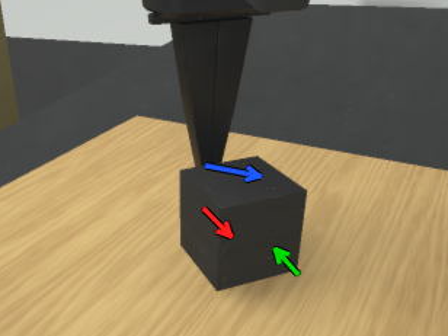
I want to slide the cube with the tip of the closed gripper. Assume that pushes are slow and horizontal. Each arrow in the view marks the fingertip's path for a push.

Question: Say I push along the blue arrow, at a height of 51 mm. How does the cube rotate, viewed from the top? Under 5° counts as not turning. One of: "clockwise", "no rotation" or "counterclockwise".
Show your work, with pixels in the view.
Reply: The push goes from (207, 165) to (259, 175).
In the view, it goes mostly right.
The center of mass is at (238, 219). Projected to the push's height, it's at (239, 194).
The push's line passes above the center of mass.
Pushing right, above the center of mass, turns it clockwise.
Answer: clockwise
